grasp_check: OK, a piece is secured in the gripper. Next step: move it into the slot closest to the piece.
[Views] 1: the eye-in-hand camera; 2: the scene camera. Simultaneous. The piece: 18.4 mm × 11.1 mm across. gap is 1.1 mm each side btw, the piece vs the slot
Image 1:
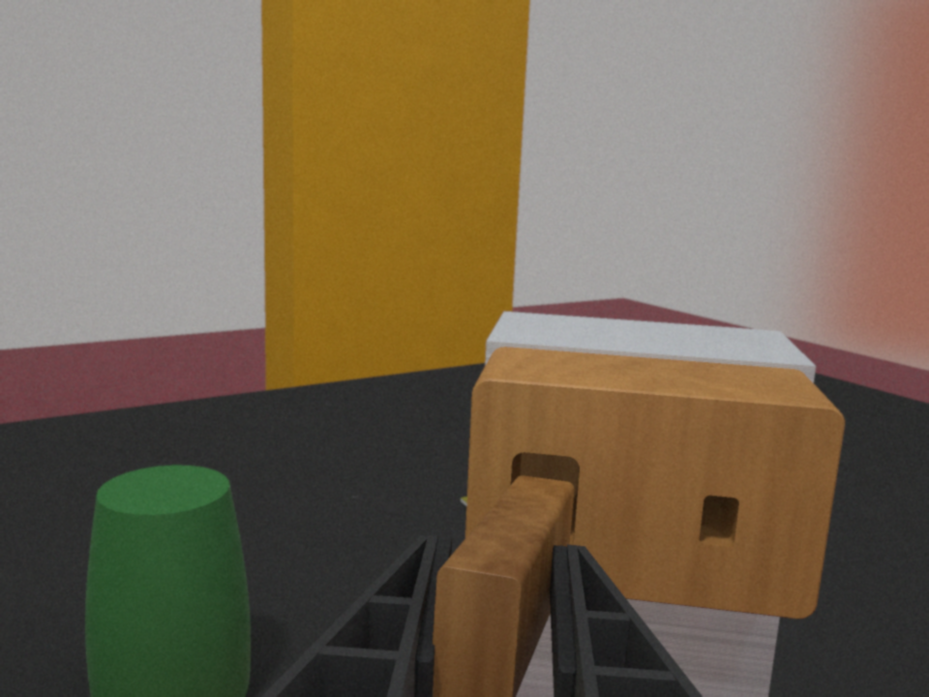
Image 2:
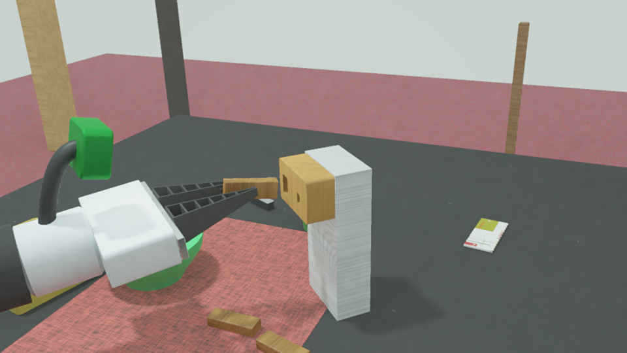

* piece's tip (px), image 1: (541, 526)
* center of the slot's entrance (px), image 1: (542, 503)
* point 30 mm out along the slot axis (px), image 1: (531, 576)
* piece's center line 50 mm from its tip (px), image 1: (475, 637)
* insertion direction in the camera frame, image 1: [0.15, -0.22, 0.96]
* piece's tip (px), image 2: (276, 187)
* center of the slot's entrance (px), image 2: (285, 185)
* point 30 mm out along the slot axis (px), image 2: (256, 191)
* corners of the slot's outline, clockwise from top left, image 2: (282, 173), (287, 178), (288, 197), (283, 192)
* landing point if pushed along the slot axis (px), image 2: (285, 186)
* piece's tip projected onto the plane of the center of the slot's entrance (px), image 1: (544, 505)
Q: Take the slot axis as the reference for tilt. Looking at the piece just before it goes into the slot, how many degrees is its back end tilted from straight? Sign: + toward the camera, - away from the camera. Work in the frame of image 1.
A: +7°
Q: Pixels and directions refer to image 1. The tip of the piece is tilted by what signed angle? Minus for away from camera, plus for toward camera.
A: -7°
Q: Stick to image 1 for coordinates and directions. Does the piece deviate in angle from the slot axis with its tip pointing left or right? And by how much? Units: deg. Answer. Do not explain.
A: right, 7°
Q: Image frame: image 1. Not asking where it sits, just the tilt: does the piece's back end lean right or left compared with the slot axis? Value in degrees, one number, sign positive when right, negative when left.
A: -7
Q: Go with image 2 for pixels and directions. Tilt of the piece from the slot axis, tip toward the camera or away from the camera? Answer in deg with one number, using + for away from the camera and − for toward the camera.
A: -3
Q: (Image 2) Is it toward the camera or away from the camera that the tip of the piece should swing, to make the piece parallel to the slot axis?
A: away
